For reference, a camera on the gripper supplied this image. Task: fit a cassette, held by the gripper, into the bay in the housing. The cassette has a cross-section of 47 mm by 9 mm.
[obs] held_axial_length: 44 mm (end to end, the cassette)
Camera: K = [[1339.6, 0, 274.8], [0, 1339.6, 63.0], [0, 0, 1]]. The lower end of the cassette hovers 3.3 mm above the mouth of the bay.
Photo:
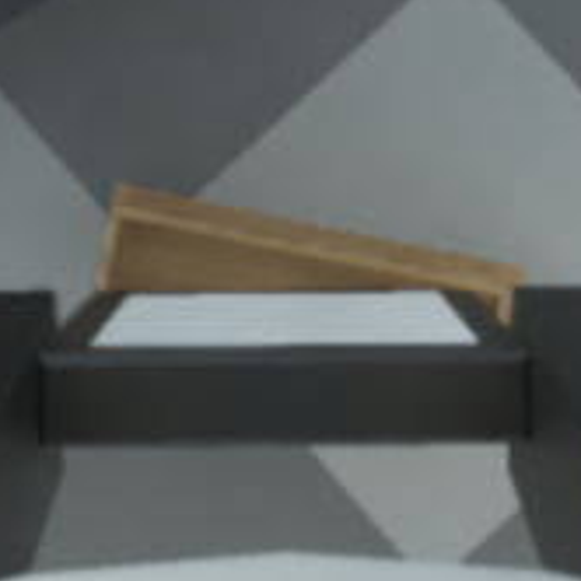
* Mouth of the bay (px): (297,302)
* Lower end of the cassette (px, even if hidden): (283,324)
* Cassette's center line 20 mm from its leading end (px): (284,353)
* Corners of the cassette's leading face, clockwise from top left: (106,297), (461,294), (462,350), (106,353)
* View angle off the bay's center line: 9.0°
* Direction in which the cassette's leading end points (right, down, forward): [0.00, 0.03, 1.00]
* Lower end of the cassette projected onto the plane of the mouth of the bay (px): (286,320)

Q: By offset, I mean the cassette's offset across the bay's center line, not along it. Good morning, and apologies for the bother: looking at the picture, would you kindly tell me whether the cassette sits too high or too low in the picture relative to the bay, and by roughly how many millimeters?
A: Too low, by 2.4 mm

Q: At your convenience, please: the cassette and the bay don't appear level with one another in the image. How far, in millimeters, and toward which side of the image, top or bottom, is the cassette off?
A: Toward the bottom, 2.4 mm

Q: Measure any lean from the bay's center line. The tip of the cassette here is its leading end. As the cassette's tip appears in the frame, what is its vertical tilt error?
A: Tip tilted up

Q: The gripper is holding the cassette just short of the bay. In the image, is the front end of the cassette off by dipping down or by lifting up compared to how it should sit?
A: up

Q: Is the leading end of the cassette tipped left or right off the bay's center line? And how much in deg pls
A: 6.5° left

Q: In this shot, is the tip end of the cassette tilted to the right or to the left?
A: It's tilted to the left.

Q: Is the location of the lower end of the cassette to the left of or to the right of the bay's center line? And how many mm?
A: 1.3 mm left

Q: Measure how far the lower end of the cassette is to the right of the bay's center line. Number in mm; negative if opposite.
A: -1.3

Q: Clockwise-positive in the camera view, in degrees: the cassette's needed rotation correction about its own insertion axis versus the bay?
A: 11.6°

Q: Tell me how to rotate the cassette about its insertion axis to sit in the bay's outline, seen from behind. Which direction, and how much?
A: Clockwise, 11.6 degrees
